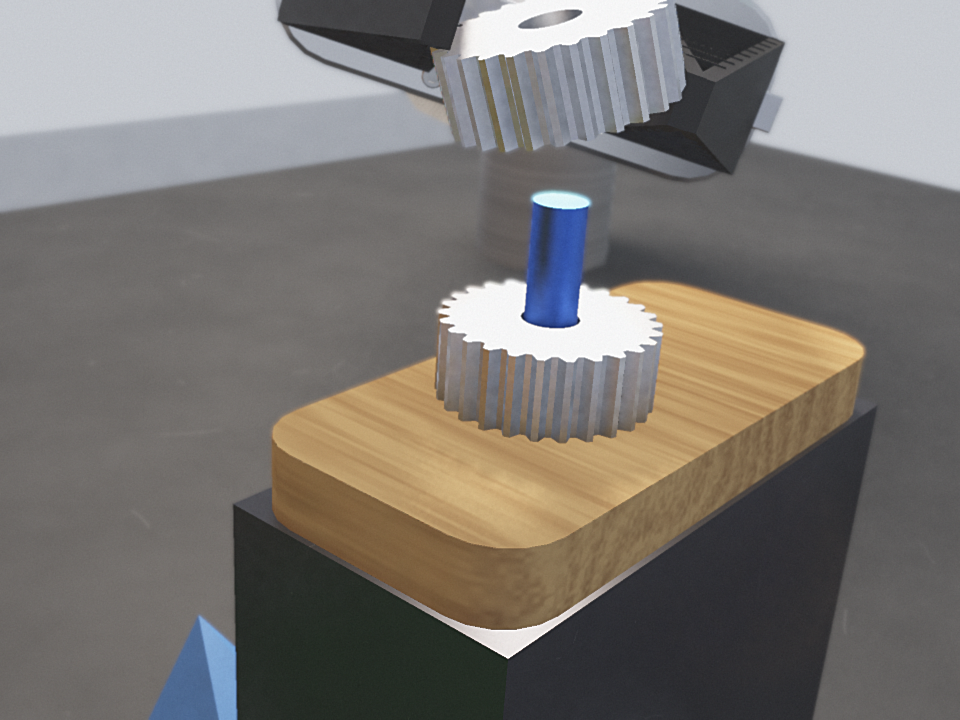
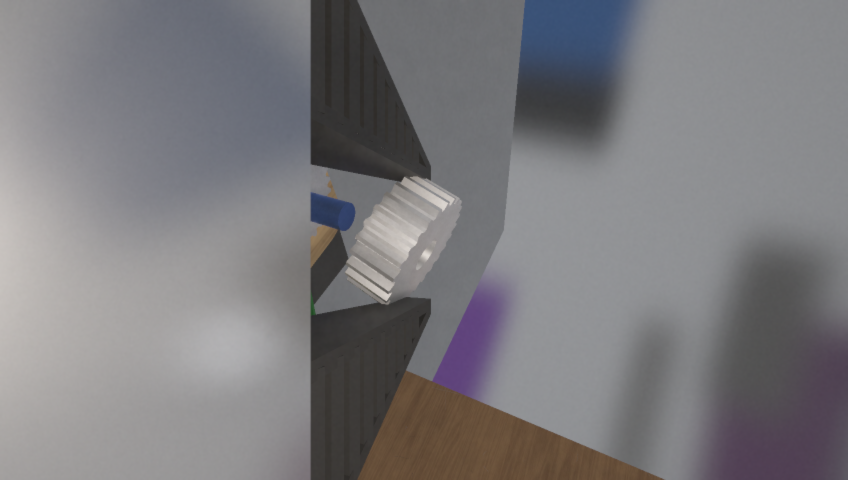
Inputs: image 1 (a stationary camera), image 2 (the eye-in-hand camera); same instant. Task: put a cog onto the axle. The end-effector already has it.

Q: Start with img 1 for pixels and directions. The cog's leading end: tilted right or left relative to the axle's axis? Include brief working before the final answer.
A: Leading end at [567, 107]
10 mm back along its center line: [555, 47]
If it were straight, that would be at [573, 45]
The difference has a component of 17.2 px left
At about 6.24 px/mm, that's 17.2 / 6.24 = 2.8 mm
Its tail end leans asin(2.8 / 10) = 16° that way, so its leading end points right
Final answer: right
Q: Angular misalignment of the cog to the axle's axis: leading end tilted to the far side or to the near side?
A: far side
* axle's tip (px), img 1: [561, 200]
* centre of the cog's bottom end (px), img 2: [387, 229]
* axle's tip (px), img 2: [346, 217]
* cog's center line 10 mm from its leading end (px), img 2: [413, 246]
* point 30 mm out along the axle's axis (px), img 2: [430, 241]
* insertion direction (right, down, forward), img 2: [-0.90, -0.26, 0.35]
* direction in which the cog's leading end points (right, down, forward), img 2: [-0.82, -0.52, 0.24]
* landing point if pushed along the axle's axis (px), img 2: [345, 217]
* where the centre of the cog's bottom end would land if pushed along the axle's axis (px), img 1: [559, 199]
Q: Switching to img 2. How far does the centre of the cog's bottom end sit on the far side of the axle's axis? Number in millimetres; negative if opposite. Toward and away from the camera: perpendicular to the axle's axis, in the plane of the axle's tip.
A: -0.8
